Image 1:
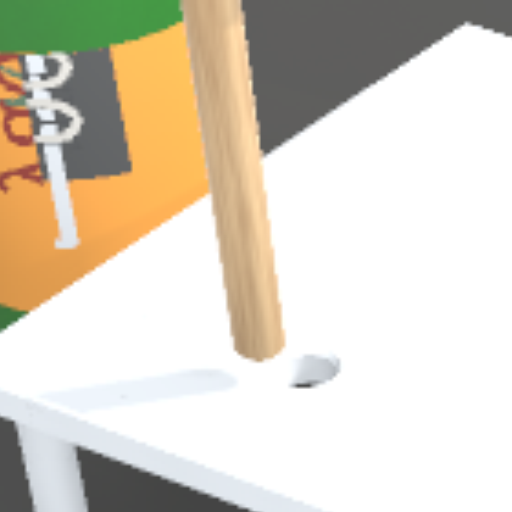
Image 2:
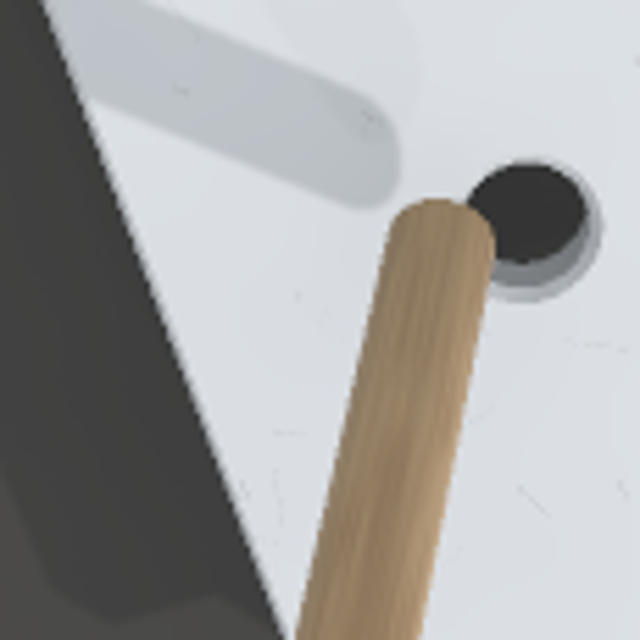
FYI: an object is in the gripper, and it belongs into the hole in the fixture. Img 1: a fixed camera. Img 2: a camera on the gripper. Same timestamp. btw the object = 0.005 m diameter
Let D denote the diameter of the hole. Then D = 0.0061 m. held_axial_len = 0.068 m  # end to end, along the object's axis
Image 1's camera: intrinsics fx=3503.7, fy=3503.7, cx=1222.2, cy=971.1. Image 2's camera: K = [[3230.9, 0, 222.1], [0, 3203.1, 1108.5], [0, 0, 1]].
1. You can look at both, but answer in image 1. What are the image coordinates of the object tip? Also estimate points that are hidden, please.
[259, 341]

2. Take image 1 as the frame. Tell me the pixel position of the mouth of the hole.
[304, 367]

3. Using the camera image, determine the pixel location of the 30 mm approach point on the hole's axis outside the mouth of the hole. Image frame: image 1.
[262, 88]

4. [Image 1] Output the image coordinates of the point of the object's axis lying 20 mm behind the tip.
[238, 193]

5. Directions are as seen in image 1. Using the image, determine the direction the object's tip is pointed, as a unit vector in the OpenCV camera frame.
[-0.13, 0.53, 0.84]

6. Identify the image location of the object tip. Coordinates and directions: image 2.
[440, 245]

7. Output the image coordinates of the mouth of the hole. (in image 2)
[525, 230]

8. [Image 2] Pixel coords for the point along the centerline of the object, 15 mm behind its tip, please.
[397, 449]

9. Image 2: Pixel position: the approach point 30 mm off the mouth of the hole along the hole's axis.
[542, 500]

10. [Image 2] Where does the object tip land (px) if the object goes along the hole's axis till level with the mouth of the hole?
[440, 214]

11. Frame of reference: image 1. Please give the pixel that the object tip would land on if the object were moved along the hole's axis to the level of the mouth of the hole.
[264, 378]

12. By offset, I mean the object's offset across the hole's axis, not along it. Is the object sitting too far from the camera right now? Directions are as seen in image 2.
No

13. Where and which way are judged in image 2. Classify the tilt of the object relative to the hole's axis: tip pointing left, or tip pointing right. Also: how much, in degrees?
8 deg right

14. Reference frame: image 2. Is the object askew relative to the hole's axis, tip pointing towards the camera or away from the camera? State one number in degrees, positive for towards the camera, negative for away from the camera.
14

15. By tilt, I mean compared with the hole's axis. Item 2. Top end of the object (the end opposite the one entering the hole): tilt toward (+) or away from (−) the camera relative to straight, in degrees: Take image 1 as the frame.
16°

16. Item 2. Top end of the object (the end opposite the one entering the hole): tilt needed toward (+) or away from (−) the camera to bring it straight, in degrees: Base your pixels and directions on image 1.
-16°

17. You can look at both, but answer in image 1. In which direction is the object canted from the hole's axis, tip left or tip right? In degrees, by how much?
1 deg left

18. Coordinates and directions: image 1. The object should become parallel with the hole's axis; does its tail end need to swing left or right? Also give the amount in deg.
1 deg left
